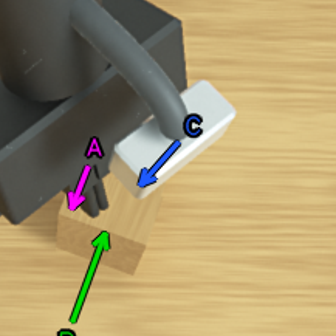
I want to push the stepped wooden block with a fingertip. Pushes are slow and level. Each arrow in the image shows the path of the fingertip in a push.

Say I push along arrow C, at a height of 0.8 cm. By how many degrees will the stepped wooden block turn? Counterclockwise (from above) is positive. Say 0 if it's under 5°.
0
